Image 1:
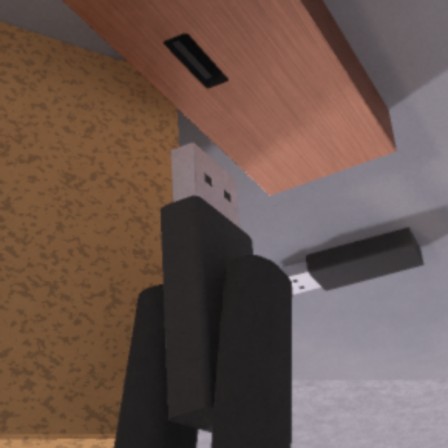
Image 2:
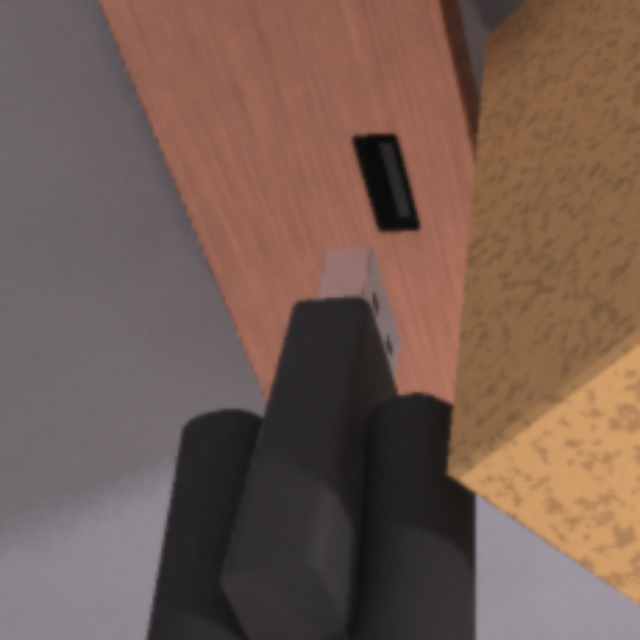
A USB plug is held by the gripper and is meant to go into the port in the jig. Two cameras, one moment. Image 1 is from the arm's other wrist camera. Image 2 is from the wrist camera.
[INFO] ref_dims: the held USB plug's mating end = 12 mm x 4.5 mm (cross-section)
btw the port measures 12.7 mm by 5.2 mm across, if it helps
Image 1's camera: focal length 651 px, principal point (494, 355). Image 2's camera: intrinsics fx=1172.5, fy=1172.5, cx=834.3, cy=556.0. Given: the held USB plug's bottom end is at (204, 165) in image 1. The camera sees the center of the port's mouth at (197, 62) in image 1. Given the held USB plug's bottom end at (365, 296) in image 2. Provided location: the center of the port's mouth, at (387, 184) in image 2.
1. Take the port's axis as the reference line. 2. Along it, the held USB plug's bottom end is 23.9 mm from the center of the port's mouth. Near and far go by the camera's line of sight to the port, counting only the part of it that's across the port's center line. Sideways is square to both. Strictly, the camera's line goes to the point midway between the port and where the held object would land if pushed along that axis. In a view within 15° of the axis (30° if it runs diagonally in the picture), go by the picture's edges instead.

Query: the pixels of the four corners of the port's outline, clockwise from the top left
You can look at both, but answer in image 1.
(161, 42), (186, 31), (230, 80), (206, 89)
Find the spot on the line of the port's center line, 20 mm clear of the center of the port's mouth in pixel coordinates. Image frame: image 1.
(203, 147)
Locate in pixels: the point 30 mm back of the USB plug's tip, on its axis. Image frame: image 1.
(215, 317)
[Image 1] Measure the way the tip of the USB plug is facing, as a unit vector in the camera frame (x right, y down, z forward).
[-0.21, -0.92, 0.34]
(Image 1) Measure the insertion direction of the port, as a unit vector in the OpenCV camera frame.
[-0.21, -0.92, 0.34]
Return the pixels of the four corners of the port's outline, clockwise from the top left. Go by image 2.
(349, 135), (396, 132), (422, 230), (378, 233)
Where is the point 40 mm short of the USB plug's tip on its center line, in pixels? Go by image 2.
(313, 567)
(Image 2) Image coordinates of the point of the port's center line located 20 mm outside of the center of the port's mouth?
(369, 275)
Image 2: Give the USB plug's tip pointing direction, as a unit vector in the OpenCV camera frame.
[-0.17, -0.71, 0.68]
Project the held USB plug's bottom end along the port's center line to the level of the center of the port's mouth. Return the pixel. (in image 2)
(387, 184)
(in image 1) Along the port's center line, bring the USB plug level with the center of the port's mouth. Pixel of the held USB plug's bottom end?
(197, 62)
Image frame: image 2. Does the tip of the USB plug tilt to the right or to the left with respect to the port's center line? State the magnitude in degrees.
0°
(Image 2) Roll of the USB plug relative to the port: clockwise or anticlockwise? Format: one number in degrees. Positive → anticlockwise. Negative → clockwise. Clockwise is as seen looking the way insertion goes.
0
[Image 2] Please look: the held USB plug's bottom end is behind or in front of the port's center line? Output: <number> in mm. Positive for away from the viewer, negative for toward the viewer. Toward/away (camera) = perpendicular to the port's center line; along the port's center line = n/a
0.0
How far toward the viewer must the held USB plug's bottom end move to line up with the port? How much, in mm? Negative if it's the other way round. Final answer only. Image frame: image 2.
0.0
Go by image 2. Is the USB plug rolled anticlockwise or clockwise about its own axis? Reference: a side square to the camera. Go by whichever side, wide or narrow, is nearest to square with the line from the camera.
anticlockwise
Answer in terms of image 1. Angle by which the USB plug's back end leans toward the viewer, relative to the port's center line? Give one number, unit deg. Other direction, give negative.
0
